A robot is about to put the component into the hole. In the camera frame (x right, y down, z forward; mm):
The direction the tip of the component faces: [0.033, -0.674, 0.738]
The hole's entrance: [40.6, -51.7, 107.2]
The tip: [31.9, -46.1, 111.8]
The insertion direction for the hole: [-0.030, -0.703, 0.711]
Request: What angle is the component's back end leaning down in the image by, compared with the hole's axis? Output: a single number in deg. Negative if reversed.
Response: -2
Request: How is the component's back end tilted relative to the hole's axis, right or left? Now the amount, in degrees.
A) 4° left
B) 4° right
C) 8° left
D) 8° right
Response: A
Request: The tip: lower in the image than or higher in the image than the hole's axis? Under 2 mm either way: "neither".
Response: lower
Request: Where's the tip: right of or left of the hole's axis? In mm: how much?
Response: 8.7 mm left
